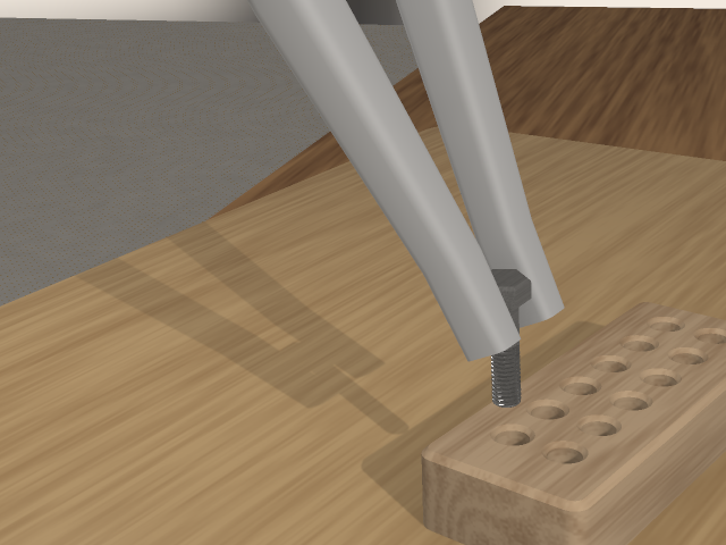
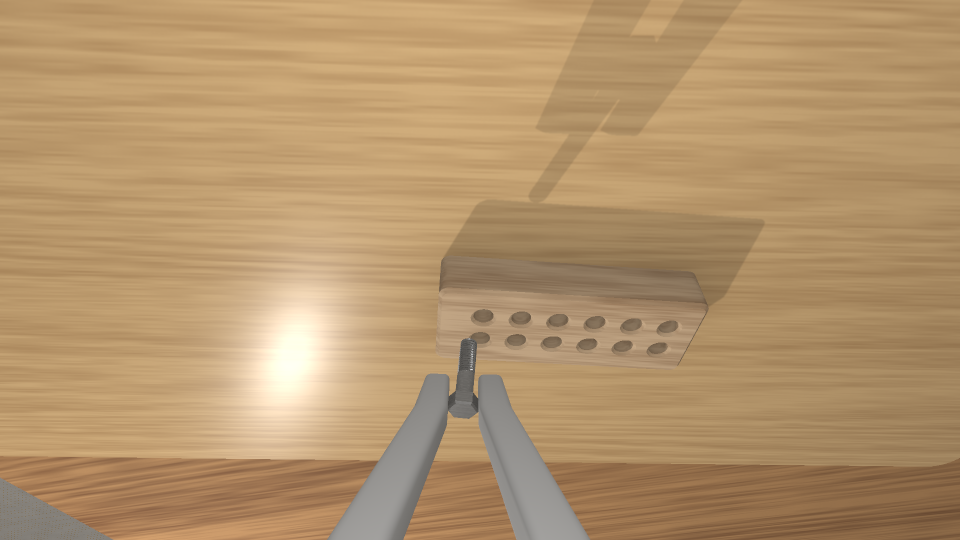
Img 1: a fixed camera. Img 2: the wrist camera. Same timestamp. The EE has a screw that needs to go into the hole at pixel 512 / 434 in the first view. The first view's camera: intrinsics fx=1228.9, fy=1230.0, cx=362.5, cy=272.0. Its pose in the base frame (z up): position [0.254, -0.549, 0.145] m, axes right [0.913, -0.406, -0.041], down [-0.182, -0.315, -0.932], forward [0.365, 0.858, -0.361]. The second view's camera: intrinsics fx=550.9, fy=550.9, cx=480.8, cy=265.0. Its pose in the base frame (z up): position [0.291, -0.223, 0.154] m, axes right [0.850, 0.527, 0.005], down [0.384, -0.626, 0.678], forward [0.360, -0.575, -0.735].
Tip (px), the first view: (506,401)
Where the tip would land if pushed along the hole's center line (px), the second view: (469,320)
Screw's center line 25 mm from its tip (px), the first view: (503,290)
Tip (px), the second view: (469,343)
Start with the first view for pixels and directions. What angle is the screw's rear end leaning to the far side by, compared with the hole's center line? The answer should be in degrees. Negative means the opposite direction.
-3
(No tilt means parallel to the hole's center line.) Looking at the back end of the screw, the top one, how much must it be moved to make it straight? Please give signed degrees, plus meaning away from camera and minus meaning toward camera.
+3°
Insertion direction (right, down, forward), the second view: [0.00, -0.68, 0.73]
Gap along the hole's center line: 10.6 mm
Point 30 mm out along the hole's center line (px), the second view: (484,386)
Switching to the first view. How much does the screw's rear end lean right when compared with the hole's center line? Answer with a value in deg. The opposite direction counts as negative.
-1
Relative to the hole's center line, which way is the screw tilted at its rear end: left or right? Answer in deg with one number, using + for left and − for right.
1
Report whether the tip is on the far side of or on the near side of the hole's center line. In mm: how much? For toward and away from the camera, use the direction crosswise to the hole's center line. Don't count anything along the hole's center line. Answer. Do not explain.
Near side, 5.3 mm
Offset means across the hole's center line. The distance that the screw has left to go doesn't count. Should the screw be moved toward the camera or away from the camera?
away from the camera
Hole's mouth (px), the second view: (483,317)
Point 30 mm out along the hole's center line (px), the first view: (512,303)
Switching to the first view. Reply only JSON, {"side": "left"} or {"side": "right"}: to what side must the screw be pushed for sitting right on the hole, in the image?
{"side": "right"}
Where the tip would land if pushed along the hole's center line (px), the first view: (506,446)
